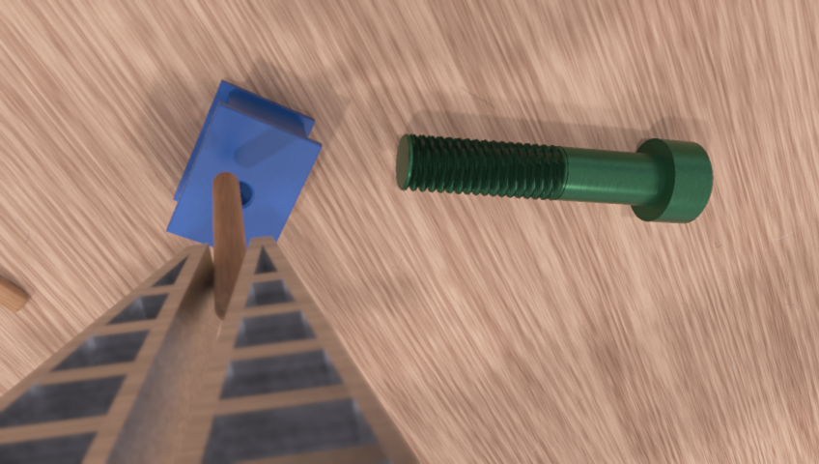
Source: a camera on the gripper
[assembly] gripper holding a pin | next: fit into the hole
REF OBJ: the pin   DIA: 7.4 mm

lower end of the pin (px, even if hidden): [225, 182]
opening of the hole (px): [238, 194]
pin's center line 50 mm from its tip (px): [230, 253]
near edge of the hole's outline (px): [238, 182]
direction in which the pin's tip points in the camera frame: [-0.25, -0.38, 0.89]
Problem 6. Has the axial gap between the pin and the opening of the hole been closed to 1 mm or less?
no
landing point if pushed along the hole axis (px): [226, 167]
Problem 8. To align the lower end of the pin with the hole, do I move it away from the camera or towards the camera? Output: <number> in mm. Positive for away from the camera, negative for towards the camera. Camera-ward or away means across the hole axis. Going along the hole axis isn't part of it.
8.9
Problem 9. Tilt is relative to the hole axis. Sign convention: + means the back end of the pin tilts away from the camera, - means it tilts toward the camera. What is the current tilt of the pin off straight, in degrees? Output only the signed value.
-4
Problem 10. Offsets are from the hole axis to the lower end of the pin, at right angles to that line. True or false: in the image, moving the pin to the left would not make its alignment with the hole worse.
False
